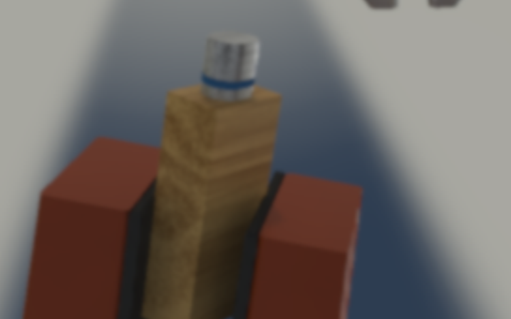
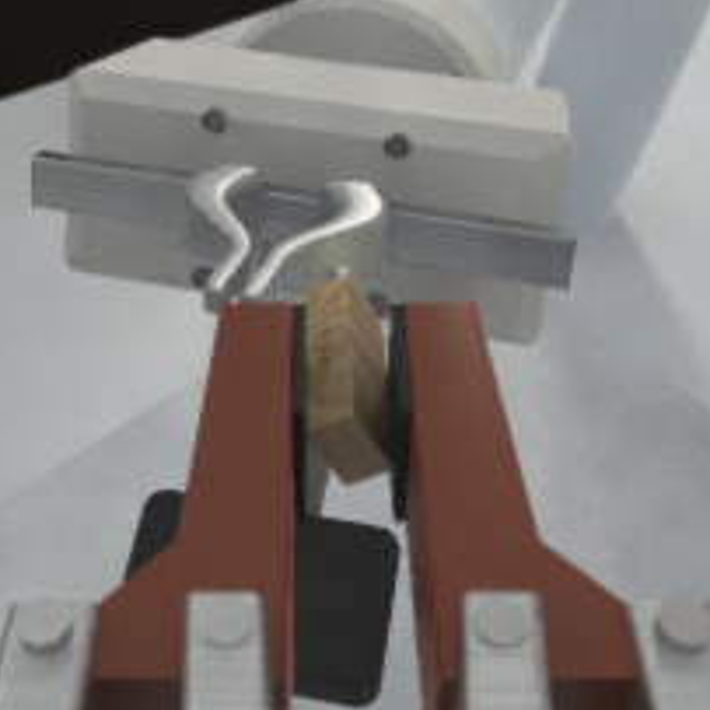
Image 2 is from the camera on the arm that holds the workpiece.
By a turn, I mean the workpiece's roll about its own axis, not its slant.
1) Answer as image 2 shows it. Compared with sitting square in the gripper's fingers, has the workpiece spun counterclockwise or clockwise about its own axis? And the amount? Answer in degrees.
28° counterclockwise
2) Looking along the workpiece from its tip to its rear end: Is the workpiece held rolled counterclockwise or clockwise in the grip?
clockwise
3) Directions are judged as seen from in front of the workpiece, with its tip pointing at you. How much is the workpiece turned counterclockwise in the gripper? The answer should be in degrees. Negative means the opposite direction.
-28
